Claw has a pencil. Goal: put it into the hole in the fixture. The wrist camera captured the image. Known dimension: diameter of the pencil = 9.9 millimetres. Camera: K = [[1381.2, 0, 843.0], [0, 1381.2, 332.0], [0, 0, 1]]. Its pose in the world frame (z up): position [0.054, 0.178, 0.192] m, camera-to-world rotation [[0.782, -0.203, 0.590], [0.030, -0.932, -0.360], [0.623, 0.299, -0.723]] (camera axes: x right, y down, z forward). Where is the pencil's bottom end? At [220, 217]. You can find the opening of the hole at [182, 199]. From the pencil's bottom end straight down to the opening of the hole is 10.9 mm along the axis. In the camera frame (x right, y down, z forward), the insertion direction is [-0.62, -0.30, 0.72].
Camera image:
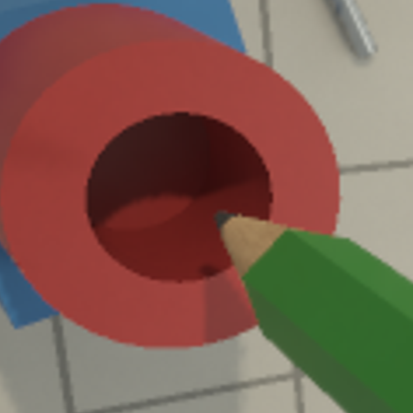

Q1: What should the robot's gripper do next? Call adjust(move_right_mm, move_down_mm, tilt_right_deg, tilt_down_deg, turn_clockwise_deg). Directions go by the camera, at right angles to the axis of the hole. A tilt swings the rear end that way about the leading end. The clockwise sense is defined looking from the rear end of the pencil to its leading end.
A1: adjust(-0.5, 0.8, 0, 0, 0)
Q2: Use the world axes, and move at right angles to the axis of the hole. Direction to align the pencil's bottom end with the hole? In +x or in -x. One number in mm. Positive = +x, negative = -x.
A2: -0.4
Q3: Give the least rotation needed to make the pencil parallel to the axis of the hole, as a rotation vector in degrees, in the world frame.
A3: [0, 0, 0]
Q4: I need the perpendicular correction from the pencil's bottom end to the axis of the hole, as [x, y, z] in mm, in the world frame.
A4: [-0.4, -0.8, 0.0]
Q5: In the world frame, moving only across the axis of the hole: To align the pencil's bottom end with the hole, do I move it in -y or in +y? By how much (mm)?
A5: 0.8 mm -y
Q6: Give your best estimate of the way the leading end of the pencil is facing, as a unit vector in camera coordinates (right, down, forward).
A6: [-0.62, -0.30, 0.72]
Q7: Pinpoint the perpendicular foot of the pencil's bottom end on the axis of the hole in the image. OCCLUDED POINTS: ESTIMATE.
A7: [216, 226]
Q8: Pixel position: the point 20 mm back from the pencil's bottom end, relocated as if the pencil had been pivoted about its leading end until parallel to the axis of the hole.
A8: [294, 276]
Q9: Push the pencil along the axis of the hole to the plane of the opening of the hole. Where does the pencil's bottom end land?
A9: [186, 189]
